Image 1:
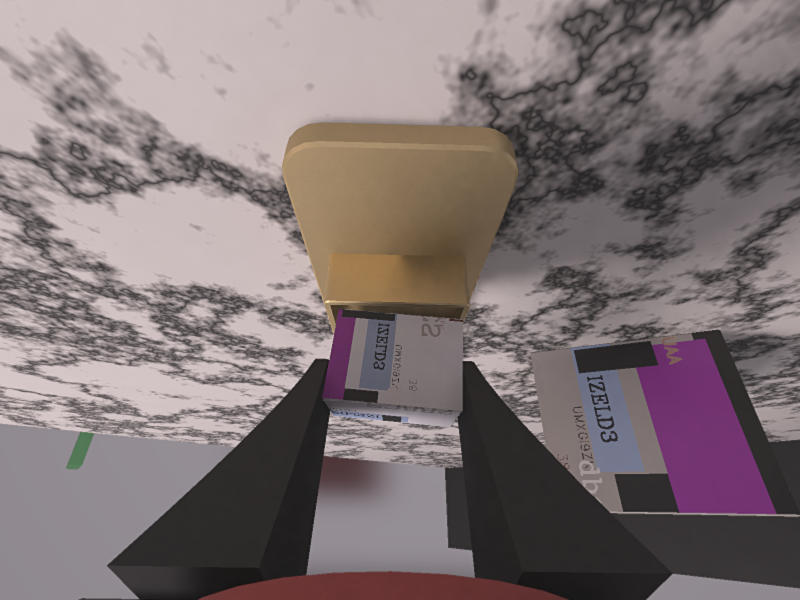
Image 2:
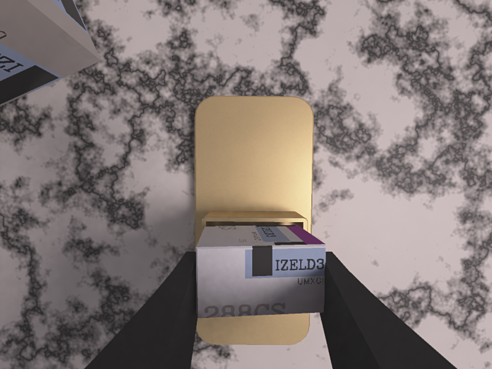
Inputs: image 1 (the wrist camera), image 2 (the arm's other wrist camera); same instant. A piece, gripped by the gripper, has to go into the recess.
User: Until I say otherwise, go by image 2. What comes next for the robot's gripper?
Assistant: Tilt the piece's tail end 4° left, pivoting on its leading end. Shift the piece 1 mm right. Then push it straight in.
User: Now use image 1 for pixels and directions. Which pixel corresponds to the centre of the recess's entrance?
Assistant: [396, 322]
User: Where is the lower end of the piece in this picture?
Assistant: [400, 327]
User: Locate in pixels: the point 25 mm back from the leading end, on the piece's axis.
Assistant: [392, 403]
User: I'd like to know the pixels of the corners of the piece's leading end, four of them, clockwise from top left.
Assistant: [340, 308], [461, 319], [452, 344], [347, 335]
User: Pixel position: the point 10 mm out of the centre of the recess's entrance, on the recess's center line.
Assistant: [396, 351]
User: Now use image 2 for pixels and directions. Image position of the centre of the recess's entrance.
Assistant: [254, 249]
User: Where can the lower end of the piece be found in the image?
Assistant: [251, 250]
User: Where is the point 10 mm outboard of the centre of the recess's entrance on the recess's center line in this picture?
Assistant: [255, 257]
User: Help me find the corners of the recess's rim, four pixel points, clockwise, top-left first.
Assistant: [206, 221], [303, 222], [302, 277], [206, 276]
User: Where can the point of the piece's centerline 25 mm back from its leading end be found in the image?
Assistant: [260, 276]
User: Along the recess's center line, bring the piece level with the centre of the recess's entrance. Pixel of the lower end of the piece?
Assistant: [251, 249]
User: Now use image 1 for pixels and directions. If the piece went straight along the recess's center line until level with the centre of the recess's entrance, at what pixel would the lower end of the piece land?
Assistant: [400, 323]
